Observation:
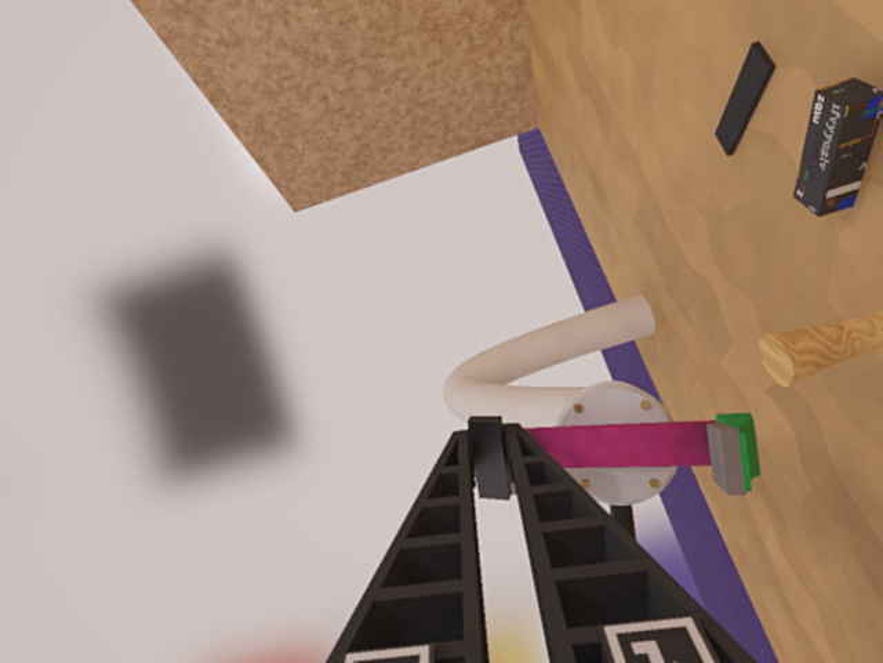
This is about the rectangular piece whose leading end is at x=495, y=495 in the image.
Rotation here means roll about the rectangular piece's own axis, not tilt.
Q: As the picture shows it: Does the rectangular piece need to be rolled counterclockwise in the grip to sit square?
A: yes

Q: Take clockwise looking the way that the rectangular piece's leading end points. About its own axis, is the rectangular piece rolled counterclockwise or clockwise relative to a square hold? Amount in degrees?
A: clockwise, 18°
